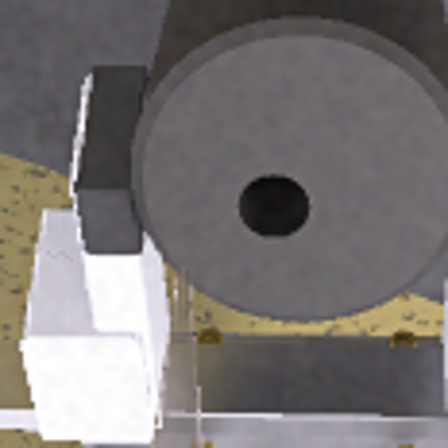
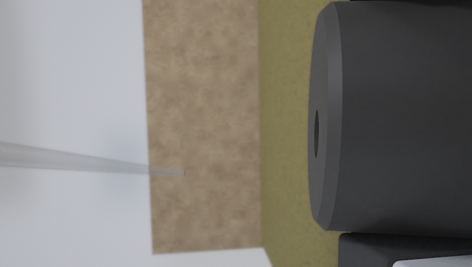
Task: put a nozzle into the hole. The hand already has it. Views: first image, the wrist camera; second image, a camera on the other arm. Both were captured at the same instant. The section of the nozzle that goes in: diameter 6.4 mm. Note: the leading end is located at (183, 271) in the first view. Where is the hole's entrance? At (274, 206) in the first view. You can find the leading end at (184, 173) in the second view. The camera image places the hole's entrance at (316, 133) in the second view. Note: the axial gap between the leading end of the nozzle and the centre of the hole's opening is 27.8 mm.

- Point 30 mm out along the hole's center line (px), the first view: (266, 325)
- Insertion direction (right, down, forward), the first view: [0.09, -0.43, 0.90]
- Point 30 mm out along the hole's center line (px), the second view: (168, 130)
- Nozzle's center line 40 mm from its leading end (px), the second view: (22, 156)
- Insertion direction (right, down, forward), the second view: [0.99, 0.02, -0.12]
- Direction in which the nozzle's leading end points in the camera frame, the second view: [0.98, 0.09, -0.15]
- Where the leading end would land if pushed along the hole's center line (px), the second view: (312, 178)
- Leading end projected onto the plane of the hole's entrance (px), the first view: (200, 166)
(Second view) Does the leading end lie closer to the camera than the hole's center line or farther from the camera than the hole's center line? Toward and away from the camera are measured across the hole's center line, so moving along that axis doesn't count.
Farther
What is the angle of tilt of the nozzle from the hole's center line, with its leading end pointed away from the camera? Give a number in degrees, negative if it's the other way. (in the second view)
-1.6
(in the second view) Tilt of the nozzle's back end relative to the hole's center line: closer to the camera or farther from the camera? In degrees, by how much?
Farther, 1.6°
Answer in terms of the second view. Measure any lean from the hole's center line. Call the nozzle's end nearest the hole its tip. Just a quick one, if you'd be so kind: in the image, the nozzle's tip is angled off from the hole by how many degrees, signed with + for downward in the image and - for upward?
+3.8°
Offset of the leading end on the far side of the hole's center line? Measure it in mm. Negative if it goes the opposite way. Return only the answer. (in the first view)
-5
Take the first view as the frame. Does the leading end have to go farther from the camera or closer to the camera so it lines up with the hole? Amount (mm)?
Farther, 5 mm
